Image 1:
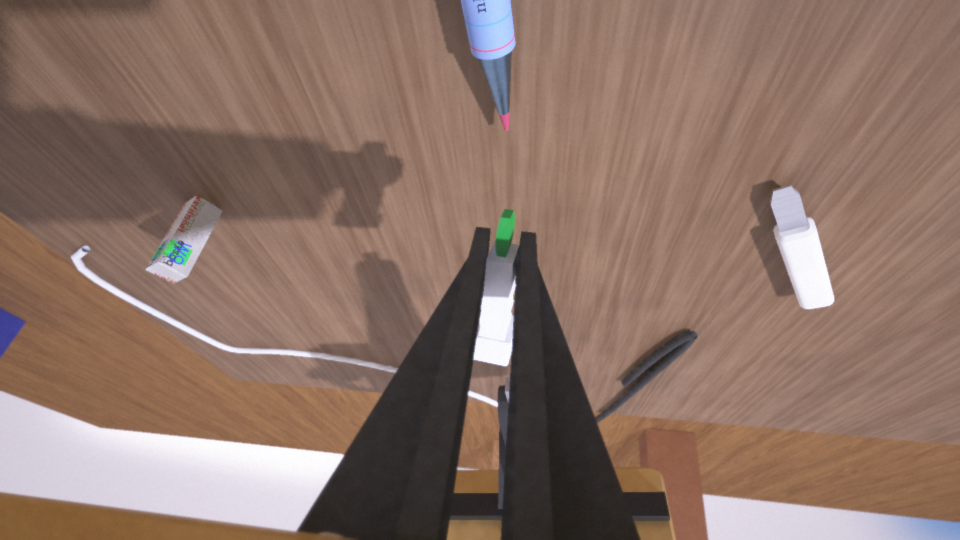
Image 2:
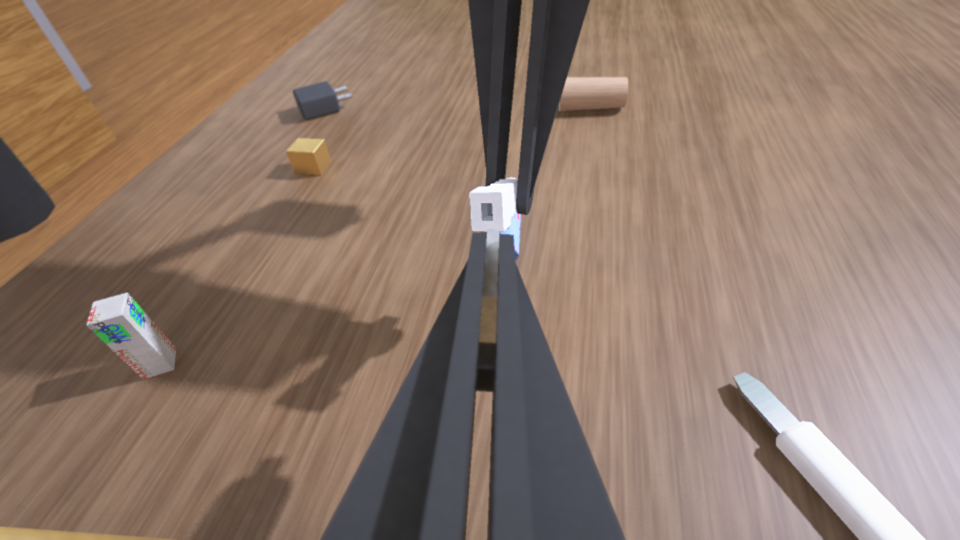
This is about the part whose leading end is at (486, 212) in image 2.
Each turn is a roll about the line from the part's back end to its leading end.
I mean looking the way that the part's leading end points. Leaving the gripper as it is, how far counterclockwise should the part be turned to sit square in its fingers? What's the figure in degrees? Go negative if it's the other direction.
8
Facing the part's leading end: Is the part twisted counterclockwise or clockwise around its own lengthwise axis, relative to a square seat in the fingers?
Counterclockwise
